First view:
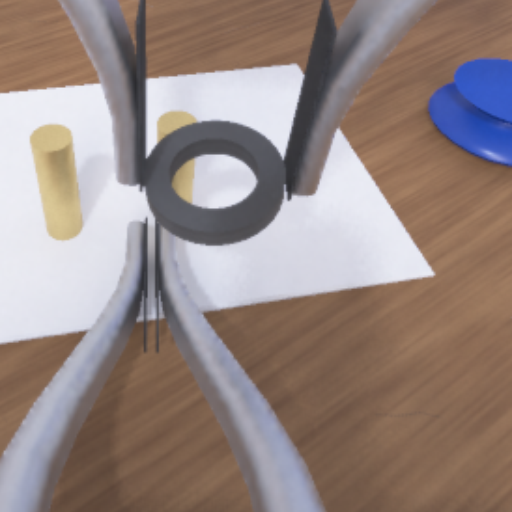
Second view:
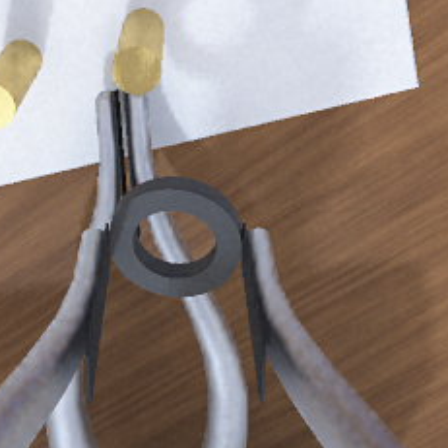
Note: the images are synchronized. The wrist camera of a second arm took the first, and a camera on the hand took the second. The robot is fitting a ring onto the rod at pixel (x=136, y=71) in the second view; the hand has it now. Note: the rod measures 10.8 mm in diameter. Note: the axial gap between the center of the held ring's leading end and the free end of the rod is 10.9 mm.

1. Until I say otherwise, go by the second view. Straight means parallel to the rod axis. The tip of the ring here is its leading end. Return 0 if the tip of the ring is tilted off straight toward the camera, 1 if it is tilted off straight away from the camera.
0

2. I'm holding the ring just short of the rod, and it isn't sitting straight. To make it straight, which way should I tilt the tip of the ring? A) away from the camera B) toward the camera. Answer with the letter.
A

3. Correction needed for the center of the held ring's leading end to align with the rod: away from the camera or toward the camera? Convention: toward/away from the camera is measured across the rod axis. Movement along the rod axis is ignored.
toward
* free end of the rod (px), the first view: (177, 123)
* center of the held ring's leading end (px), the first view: (214, 186)
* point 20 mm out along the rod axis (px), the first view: (180, 59)
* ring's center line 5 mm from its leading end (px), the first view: (213, 171)
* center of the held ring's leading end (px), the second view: (176, 230)
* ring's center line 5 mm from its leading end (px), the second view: (174, 245)
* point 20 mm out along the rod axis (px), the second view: (131, 103)
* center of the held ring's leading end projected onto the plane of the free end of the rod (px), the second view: (176, 206)
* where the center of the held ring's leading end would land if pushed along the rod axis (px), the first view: (210, 221)
